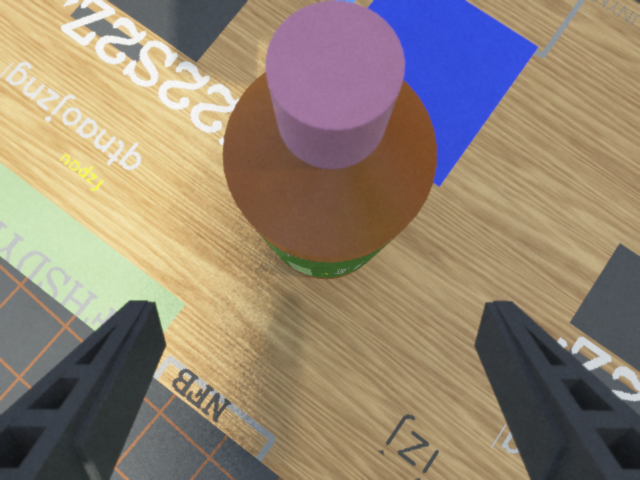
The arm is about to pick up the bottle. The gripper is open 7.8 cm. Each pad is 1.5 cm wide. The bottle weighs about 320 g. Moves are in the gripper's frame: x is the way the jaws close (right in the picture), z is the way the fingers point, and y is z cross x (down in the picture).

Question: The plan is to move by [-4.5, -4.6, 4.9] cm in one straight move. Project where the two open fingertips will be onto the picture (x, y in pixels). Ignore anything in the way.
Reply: [31, 87] and [301, 87]

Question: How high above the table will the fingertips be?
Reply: 12.6 cm

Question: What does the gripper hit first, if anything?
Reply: The bottle

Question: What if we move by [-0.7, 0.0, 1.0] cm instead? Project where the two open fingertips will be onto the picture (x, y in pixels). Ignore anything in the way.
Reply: [148, 296] and [440, 296]

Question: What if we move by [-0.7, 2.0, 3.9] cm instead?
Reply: [188, 289] and [411, 289]
